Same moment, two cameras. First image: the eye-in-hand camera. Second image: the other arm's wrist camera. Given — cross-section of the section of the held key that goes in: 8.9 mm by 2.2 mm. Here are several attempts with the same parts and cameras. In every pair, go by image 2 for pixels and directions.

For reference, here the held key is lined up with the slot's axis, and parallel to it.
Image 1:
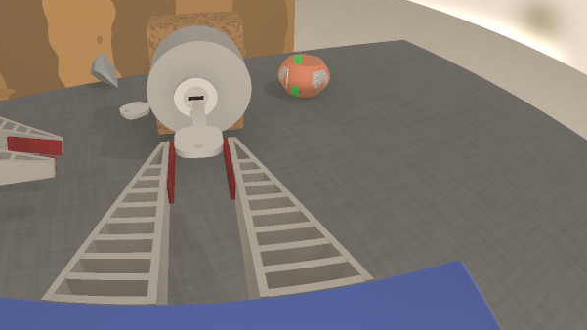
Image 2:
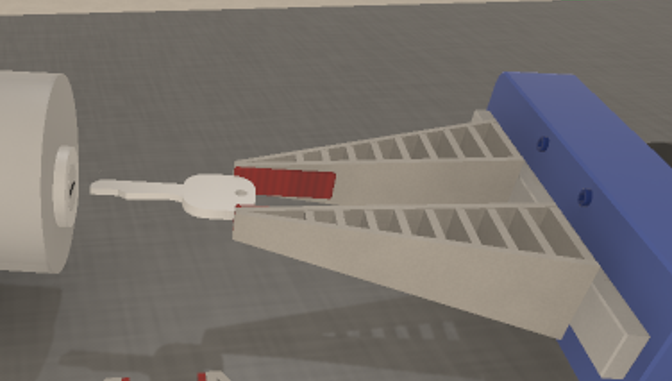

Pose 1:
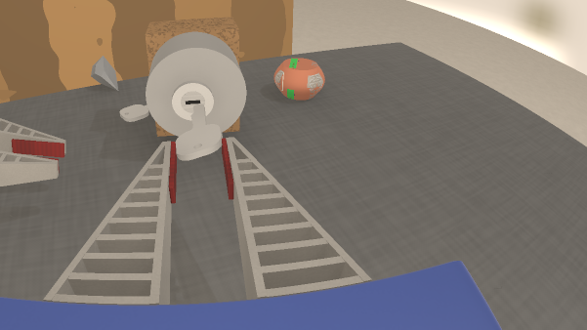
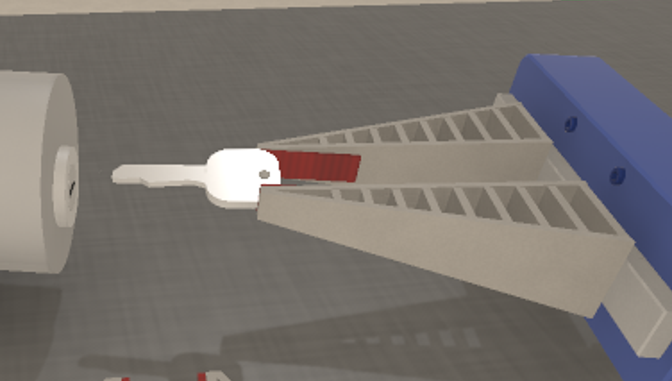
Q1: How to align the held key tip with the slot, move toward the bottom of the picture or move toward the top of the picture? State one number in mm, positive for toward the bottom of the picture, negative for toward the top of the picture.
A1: 4.1

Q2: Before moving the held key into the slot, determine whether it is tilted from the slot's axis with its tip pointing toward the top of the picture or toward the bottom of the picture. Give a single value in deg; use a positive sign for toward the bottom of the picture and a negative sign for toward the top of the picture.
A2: 3

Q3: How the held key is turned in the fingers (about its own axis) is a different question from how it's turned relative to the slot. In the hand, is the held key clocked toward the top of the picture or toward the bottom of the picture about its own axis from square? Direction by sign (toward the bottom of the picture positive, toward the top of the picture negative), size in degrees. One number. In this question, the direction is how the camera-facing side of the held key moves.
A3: 17
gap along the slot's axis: 12.9 mm
